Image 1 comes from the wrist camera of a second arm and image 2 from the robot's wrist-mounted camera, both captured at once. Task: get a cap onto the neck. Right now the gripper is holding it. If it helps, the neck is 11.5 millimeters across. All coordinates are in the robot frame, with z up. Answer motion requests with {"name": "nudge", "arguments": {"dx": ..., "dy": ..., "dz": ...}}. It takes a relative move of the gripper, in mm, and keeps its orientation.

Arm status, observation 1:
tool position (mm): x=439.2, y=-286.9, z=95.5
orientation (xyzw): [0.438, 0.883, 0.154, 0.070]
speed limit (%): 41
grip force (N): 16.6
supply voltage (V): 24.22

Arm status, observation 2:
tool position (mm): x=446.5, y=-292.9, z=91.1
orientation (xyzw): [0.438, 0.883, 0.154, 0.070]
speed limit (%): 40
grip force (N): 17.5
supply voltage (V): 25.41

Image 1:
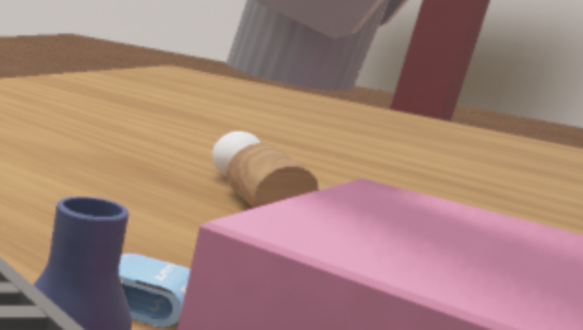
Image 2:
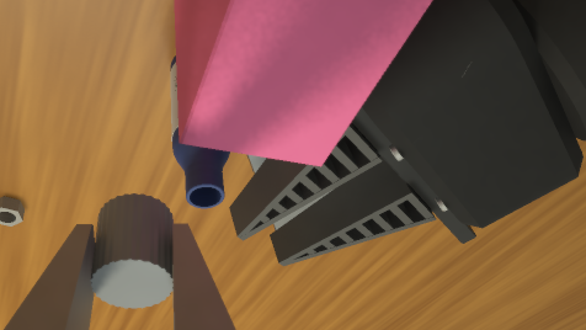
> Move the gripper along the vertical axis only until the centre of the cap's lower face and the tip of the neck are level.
{"name": "nudge", "arguments": {"dx": 0.0, "dy": 0.0, "dz": -22.3}}
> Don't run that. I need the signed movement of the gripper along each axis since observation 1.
x=7.3, y=-6.0, z=-4.4
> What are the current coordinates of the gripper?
x=446.5, y=-292.9, z=91.1
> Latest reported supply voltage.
25.41 V
